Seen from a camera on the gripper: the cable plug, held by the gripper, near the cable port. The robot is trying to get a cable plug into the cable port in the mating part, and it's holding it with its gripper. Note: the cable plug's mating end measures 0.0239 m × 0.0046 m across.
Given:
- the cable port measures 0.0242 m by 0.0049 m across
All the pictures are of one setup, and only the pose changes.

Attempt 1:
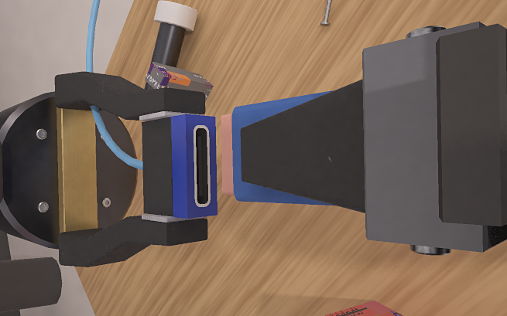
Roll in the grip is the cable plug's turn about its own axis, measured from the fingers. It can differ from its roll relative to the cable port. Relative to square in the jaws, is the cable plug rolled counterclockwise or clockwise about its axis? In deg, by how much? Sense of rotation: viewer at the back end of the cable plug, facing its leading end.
0°

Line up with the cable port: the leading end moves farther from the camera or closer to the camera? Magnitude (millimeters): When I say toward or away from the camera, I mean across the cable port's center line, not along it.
Closer, 0.2 mm

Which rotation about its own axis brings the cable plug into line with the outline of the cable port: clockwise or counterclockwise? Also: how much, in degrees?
0°

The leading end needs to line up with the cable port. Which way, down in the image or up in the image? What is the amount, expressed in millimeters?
Down, 3.1 mm

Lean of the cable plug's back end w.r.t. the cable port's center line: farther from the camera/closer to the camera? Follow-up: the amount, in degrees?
Farther, 4°

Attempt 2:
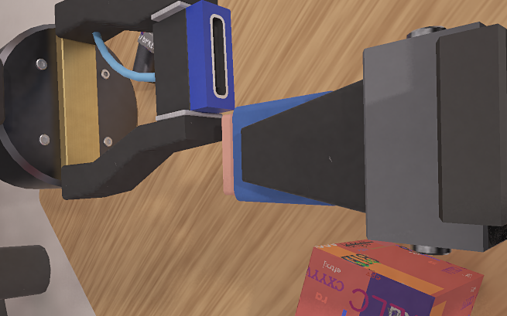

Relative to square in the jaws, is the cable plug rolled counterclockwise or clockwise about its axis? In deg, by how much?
0°

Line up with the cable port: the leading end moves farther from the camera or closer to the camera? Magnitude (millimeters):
Farther, 9.2 mm

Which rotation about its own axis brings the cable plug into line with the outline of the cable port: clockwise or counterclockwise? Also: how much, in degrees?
0°

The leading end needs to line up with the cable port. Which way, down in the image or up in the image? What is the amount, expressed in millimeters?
Up, 29.6 mm

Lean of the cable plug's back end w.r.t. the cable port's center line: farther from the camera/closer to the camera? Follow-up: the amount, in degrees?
Closer, 1°

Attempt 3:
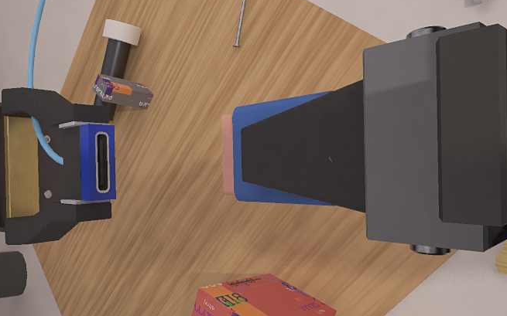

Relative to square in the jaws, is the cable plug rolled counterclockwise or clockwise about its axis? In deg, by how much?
0°

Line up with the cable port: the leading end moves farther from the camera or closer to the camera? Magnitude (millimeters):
0.0 mm

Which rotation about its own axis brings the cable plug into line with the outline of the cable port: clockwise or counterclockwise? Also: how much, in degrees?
0°

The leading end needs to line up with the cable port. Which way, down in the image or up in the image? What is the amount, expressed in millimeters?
0.0 mm

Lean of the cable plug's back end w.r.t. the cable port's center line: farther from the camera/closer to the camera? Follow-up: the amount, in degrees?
0°

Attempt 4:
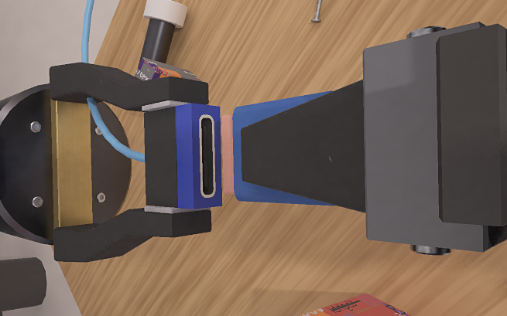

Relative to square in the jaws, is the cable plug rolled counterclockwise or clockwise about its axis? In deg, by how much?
0°

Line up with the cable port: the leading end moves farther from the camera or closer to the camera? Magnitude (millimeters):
0.0 mm

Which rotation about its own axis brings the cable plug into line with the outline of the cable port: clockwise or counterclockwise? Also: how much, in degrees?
0°

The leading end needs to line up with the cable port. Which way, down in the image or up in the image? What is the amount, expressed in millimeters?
0.0 mm

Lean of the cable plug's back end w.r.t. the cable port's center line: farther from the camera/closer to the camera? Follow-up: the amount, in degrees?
0°

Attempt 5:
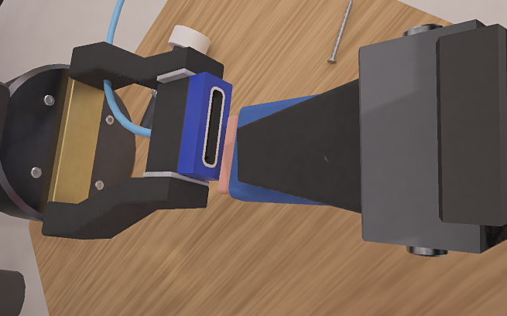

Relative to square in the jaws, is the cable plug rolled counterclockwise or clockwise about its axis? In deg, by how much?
Clockwise, 14°

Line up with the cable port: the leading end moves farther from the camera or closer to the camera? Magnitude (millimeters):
Farther, 3.5 mm

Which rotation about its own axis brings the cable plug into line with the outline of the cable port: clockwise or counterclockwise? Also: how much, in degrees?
Counterclockwise, 2°

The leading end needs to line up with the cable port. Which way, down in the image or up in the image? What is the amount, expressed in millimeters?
Up, 9.0 mm

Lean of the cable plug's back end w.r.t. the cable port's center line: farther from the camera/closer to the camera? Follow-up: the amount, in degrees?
0°

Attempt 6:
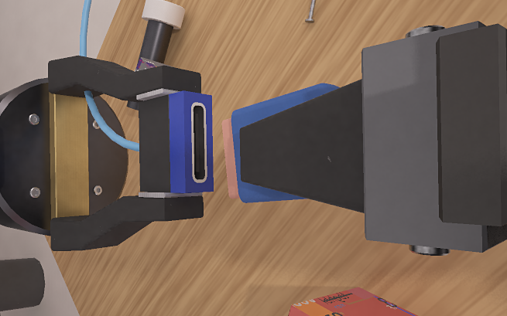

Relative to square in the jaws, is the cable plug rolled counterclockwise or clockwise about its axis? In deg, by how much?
0°

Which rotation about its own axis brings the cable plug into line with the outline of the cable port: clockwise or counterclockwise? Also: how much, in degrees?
Clockwise, 1°

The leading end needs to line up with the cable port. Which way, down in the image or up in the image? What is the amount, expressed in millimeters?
Up, 6.0 mm

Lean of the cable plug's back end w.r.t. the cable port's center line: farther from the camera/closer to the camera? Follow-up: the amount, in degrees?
Closer, 3°

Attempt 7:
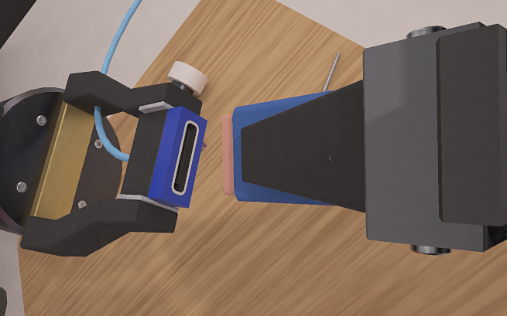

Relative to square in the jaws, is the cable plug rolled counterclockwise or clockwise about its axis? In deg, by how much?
0°

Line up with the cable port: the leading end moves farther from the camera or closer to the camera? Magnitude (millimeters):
Farther, 2.2 mm

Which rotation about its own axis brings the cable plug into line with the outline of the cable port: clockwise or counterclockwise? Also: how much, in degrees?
Clockwise, 19°

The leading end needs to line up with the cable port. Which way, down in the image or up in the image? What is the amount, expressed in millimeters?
Up, 0.1 mm

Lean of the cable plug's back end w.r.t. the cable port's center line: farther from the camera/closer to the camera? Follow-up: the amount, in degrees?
0°

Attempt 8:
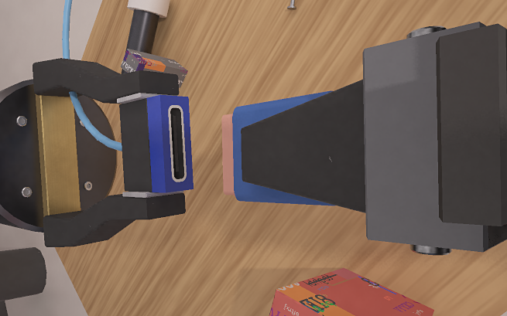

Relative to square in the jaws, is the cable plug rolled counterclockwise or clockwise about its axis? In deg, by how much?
0°

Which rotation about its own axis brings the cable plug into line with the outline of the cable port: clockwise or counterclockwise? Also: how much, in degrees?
Counterclockwise, 3°

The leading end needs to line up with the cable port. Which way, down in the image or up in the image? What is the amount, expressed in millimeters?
Up, 4.9 mm

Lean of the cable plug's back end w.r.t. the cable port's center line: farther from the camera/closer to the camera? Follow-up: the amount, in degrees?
0°
